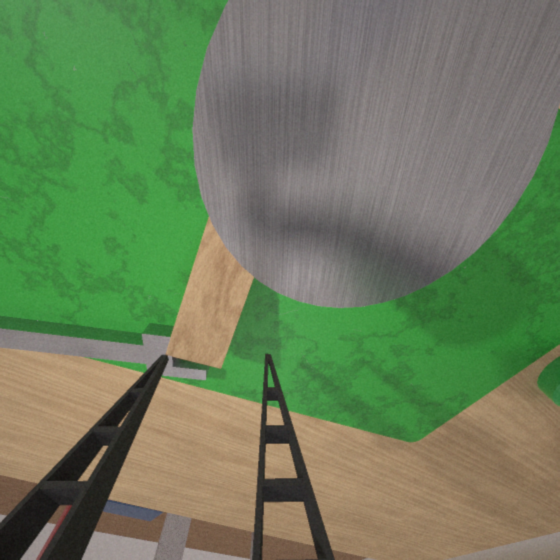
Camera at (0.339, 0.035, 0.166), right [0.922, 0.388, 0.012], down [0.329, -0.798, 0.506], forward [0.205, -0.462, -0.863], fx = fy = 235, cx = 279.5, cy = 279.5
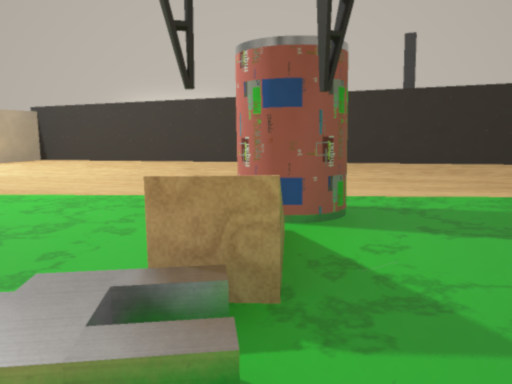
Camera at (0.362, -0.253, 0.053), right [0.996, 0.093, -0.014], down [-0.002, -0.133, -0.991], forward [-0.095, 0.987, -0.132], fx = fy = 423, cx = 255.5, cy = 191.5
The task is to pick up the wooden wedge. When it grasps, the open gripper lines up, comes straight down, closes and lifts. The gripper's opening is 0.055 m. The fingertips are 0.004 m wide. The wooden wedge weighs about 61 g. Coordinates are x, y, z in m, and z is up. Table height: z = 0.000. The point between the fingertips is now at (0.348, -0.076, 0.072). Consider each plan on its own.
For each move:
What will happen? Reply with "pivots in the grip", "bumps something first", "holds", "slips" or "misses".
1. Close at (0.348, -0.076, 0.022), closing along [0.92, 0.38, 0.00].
bumps something first
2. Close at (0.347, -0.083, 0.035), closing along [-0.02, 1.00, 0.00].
bumps something first
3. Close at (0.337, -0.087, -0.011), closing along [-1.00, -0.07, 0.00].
bumps something first
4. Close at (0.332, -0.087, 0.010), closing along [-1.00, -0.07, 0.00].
holds
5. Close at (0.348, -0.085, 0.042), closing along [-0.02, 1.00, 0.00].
misses
